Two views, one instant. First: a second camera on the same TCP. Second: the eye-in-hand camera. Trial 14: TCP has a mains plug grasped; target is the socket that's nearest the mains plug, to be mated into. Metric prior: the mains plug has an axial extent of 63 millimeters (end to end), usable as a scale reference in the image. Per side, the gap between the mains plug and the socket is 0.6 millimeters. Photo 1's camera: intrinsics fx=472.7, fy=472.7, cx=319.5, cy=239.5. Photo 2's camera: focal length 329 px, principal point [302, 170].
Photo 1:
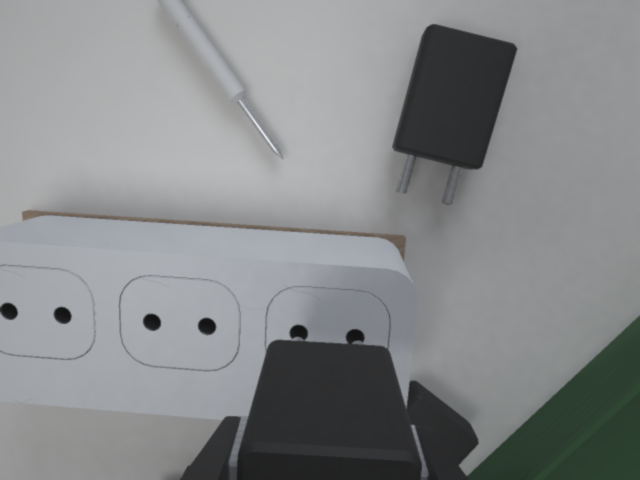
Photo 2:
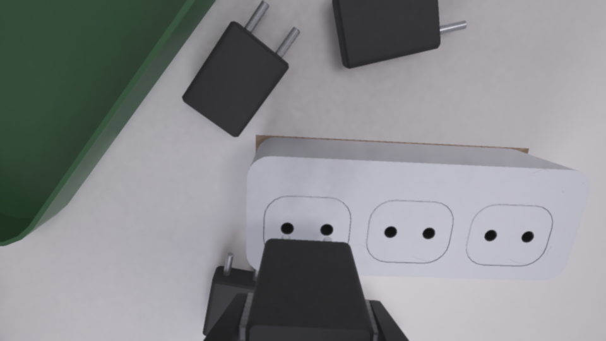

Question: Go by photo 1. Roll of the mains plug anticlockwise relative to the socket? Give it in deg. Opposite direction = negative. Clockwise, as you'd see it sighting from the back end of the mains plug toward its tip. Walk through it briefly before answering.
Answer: Across its tip, its midline runs from [291, 342] to [364, 346]
Matched to the socket, that would run from [291, 342] to [364, 346]
So it's rolled about 0°
So: 0

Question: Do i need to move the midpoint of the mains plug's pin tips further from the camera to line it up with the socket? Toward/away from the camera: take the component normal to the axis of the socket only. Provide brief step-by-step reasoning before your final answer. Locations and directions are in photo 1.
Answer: Photo 1: tip at [327, 344], socket at [326, 335]
Photo 2: tip at [306, 239], socket at [307, 229]
Let g be the gap along the axis, d the offset away from photo 1's camera, and s the offset to the right in photo 1
s ≈ 0.5 mm
In photo 1 it looks 2.8 mm out along the axis: 0.41 g + 0.91 d = 2.8
In photo 2 it looks 4.5 mm out along the axis: 0.45 g - 0.88 d - 0.17 s = 4.5
Solving: g = 8.6 mm, d = -0.8 mm
So: yes

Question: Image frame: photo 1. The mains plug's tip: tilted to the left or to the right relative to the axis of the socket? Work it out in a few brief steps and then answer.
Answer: Tip at [327, 344]
50 mm back along its center line: [327, 446]
If it were straight, that would be at [318, 446]
The difference has a component of 9.3 px to the right
At about 4.67 px/mm, that's 9.3 / 4.67 = 2.0 mm
Its back end leans asin(2.0 / 50) = 2° that way, so its tip points to the left
So: left
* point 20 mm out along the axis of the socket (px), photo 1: [324, 363]
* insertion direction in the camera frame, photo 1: [0.05, -0.22, 0.97]
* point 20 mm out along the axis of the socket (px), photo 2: [309, 250]
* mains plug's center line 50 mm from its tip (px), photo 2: [308, 316]
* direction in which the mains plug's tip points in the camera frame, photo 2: [0.00, -0.28, 0.96]
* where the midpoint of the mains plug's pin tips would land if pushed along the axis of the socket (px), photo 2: [305, 230]
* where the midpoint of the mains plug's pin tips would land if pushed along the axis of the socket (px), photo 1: [328, 333]
